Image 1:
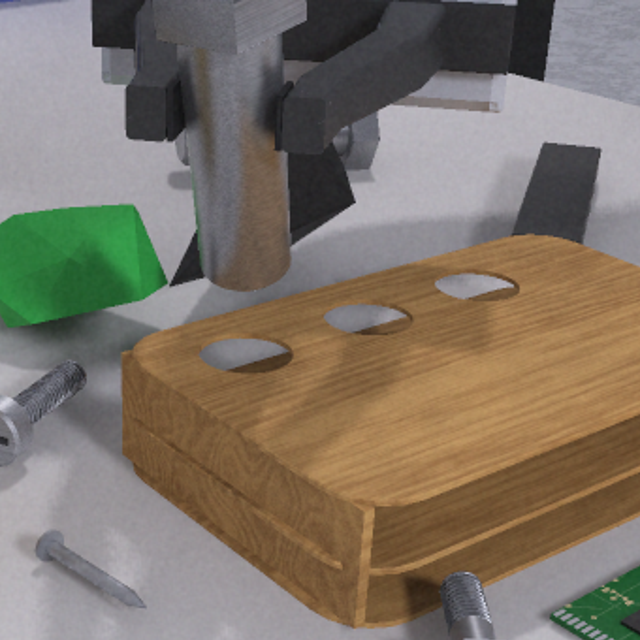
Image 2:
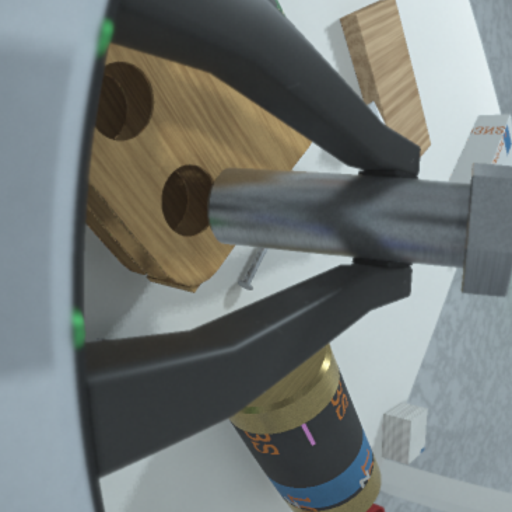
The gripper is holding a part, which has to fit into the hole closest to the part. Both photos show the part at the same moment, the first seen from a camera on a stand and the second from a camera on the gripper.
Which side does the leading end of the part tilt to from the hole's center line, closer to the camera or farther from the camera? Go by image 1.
Farther
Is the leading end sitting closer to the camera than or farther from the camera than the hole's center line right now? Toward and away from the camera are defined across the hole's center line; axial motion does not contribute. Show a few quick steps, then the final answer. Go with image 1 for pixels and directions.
Image 1: leading end at [246, 265], hole at [245, 352]
Image 2: leading end at [222, 205], hole at [190, 200]
Let g be the gap along the axis, d the offset away from image 1's camera, and s the offset to the right in image 1
s ≈ -0.7 mm
In image 1 it looks 22.7 mm out along the axis: 0.91 g + 0.42 d = 22.7
In image 2 it looks 10.3 mm out along the axis: 0.59 g - 0.8 d - 0.1 s = 10.3
Solving: g = 23.0 mm, d = 4.2 mm
Answer: Farther
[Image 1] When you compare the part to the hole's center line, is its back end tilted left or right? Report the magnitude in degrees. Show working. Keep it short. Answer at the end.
Leading end at [246, 265]
50 mm back along its center line: [234, 105]
If it were straight, that would be at [253, 73]
The difference has a component of 17.3 px left
At about 4.17 px/mm, that's 17.3 / 4.17 = 4.1 mm
Its back end leans asin(4.1 / 50) = 5° that way, so its leading end points right
Answer: Left, 5°
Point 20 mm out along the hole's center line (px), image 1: [248, 283]
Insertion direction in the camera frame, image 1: [-0.02, 0.87, 0.49]
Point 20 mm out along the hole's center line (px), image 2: [226, 201]
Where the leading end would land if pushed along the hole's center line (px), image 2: [181, 203]
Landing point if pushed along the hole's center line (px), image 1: [243, 346]
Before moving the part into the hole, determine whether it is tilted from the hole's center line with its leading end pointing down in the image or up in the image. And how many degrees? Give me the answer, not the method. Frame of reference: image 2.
Up, 2°
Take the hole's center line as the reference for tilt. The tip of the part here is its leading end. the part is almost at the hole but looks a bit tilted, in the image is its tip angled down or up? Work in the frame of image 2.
its tip is angled up.
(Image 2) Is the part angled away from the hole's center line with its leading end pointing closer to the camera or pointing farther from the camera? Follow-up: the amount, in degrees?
Closer, 21°
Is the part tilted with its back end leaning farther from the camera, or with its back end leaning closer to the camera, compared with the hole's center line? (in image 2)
Farther
